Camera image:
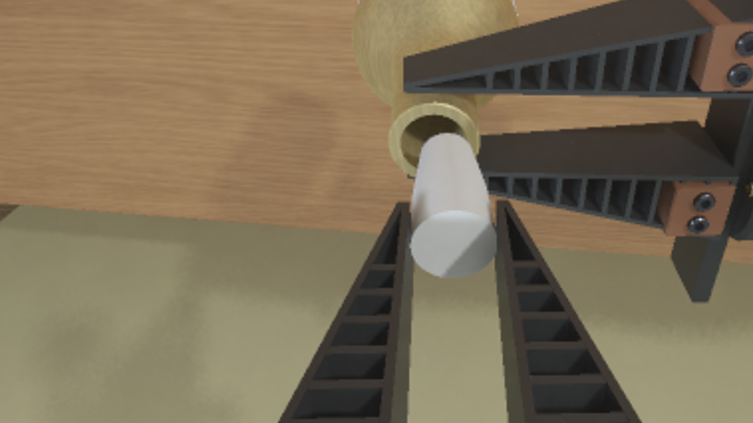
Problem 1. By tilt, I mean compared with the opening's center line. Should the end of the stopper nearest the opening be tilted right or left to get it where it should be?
right
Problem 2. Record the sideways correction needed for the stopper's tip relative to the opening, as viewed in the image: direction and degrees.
Right, 2°
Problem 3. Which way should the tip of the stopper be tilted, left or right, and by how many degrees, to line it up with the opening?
Right, 2 degrees
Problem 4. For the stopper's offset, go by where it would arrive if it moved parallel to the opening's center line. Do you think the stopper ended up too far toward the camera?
Yes
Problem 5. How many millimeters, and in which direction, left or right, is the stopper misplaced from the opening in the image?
3.2 mm, right
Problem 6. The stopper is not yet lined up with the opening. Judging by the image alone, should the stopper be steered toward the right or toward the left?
Toward the left
